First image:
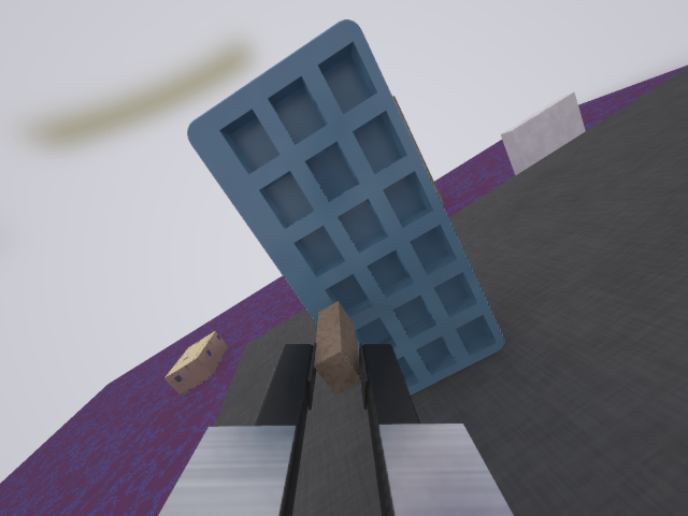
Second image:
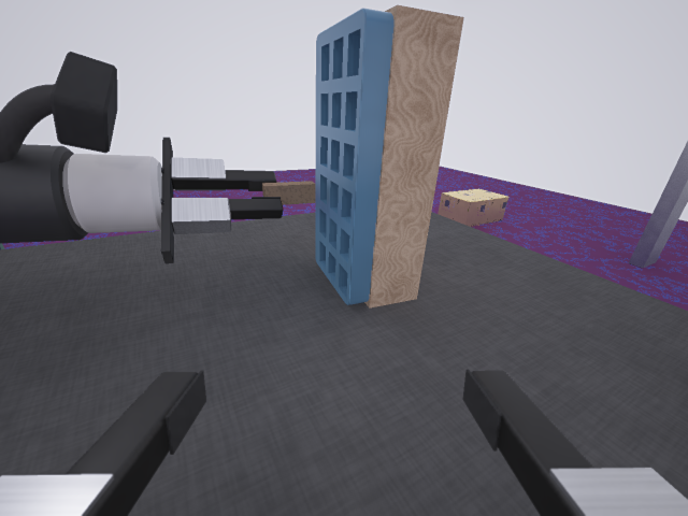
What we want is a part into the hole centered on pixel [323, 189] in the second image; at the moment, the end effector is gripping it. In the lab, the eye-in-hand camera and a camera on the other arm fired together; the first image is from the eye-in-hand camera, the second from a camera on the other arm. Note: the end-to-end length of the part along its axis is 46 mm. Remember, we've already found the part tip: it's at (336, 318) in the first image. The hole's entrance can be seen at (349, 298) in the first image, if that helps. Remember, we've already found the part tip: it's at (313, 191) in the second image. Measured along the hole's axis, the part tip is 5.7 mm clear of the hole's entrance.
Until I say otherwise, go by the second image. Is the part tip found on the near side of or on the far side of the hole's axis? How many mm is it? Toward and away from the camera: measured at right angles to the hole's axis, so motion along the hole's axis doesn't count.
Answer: 12.2 mm to the far side

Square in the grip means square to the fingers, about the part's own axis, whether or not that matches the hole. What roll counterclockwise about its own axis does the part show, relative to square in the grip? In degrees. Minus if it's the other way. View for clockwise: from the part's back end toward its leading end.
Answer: 31

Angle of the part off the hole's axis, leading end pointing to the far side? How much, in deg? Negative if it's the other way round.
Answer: 0

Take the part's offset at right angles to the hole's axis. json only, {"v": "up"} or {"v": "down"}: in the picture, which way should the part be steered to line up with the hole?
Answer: {"v": "up"}
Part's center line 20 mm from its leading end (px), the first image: (337, 338)
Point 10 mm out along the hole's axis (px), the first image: (350, 305)
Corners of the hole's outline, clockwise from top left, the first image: (324, 289), (353, 273), (372, 305), (345, 321)
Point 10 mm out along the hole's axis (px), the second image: (312, 189)
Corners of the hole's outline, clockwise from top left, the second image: (320, 174), (327, 178), (326, 205), (320, 199)
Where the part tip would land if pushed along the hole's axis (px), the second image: (319, 191)
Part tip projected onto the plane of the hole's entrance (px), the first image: (336, 313)

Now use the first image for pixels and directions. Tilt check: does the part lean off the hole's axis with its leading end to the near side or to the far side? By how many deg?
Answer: 0°
